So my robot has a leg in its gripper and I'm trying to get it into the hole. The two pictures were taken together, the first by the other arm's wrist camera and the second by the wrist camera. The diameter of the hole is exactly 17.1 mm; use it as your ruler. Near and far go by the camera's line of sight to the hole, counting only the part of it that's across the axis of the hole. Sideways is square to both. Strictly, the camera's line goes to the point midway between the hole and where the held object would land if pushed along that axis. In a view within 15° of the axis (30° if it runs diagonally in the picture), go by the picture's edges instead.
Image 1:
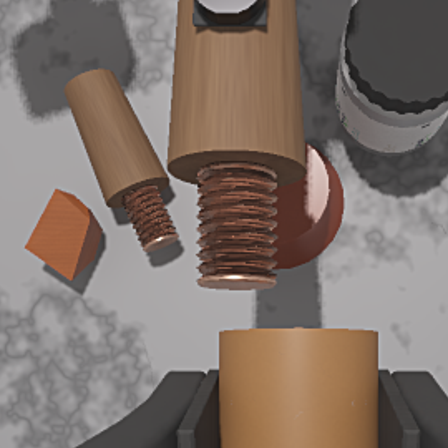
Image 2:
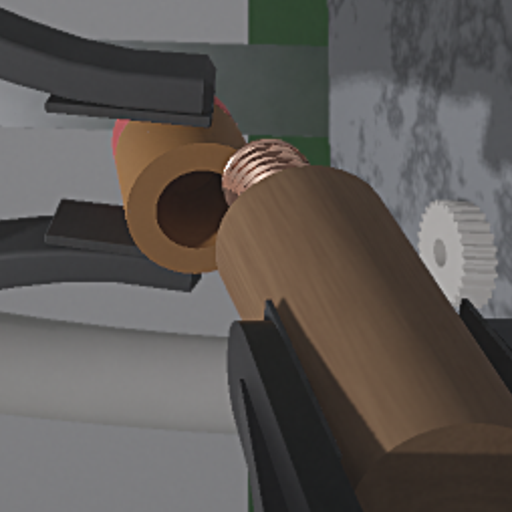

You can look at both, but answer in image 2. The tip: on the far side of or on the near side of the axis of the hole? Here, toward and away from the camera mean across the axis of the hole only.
Near side

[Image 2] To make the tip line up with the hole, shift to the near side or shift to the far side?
Far side
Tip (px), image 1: x=237, y=286
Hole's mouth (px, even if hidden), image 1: x=298, y=332
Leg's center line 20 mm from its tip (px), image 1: x=237, y=183
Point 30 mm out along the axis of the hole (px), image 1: x=298, y=167
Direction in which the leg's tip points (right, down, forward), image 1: [0.00, 1.00, -0.02]
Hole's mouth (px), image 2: x=199, y=209
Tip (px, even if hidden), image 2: x=264, y=176
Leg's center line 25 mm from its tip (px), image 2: x=309, y=255
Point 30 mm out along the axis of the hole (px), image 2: x=235, y=305
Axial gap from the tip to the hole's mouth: 9.5 mm
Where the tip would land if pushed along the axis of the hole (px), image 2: x=251, y=153
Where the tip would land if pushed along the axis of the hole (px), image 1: x=236, y=334
